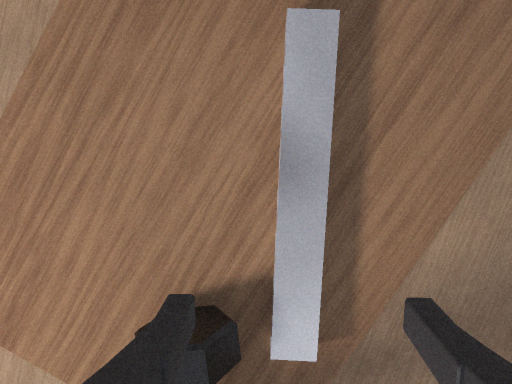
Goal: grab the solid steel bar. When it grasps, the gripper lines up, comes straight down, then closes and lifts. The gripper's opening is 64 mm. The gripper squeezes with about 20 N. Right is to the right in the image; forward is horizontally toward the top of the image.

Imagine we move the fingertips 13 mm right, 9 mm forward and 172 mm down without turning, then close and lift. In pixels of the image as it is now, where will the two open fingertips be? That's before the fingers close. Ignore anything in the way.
(254, 194) and (345, 195)

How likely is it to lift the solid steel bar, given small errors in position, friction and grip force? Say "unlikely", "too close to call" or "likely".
too close to call

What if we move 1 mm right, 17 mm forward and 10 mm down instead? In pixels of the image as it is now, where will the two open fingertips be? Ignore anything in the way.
(201, 249) and (398, 252)

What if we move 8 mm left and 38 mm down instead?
(191, 269) and (352, 271)
